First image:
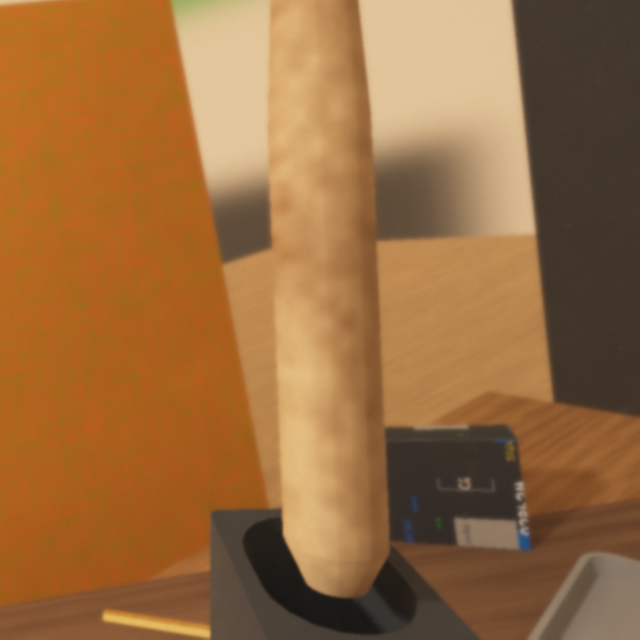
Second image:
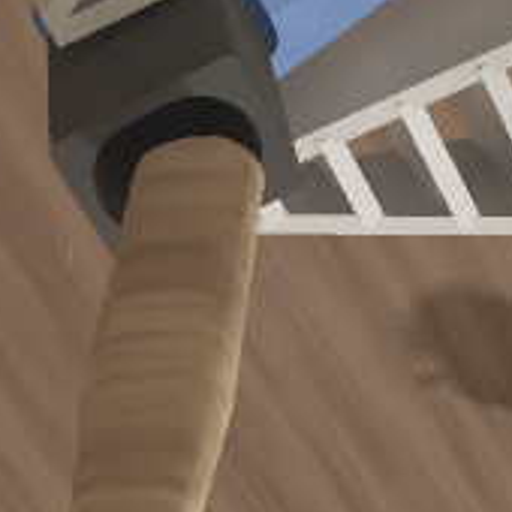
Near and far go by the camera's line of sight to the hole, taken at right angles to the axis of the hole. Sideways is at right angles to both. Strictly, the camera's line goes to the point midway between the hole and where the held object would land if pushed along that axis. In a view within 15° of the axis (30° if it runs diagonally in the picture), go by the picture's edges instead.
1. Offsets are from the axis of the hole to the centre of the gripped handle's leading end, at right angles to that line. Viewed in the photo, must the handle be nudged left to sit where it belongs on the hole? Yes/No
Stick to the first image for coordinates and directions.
Yes
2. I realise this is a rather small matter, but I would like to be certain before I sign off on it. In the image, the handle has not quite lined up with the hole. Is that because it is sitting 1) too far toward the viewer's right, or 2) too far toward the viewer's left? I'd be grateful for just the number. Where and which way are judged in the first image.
1
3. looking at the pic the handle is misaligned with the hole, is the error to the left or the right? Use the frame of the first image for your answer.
to the right
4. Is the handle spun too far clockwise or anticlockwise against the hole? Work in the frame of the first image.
clockwise
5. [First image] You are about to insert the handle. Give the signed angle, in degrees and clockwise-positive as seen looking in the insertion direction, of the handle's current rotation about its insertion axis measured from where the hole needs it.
+20°
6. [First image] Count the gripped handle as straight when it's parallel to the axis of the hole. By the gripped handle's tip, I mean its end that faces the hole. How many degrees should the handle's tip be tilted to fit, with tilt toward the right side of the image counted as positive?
-4°
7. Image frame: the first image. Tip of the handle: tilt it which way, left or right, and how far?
4° to the left
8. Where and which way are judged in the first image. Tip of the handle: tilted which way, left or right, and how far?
4° to the right
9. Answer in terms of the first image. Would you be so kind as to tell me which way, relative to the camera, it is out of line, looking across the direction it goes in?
Toward the camera
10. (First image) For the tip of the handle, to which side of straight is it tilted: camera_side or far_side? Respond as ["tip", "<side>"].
["tip", "camera_side"]
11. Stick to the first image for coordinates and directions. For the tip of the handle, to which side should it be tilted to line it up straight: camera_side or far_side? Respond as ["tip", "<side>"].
["tip", "far_side"]
